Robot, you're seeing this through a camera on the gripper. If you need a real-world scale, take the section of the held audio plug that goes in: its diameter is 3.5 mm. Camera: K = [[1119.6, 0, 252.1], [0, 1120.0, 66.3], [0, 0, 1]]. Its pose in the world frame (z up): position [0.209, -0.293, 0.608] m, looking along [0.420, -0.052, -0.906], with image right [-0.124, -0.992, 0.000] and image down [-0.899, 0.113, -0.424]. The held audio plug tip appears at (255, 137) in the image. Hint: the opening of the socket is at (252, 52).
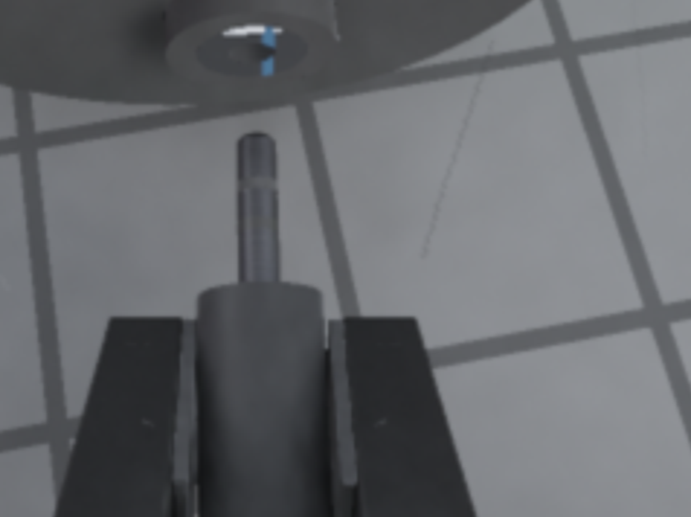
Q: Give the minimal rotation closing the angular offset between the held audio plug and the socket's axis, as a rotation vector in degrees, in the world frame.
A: [0, 0, 2]

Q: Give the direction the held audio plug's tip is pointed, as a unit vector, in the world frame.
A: [0.99, -0.10, 0.00]

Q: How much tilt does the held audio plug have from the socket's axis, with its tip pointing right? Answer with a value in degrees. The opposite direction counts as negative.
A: 2

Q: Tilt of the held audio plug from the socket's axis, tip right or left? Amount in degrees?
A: Right, 2°

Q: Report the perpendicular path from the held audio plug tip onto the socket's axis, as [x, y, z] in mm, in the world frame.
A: [0.0, -0.1, 0.9]

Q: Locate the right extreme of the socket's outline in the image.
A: (275, 51)

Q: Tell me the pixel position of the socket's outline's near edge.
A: (251, 42)

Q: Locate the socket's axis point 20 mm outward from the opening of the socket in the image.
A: (265, 272)

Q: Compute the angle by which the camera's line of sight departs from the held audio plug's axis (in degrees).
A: 69°

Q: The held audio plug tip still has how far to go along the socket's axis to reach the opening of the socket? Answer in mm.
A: 7.8 mm

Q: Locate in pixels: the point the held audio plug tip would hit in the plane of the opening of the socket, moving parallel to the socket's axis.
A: (251, 57)

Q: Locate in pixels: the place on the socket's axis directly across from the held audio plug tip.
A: (257, 133)

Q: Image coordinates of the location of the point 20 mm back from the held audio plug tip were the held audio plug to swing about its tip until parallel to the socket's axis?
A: (270, 371)
